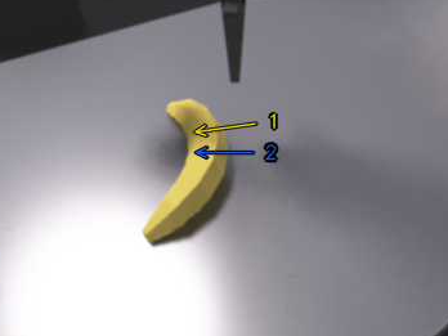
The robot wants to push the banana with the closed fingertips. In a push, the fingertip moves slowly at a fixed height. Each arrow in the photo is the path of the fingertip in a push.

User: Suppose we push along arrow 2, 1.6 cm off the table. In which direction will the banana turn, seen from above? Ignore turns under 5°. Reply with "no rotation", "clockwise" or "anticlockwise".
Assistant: no rotation

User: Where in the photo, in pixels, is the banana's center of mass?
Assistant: (196, 153)

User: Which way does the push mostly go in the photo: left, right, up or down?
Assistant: left
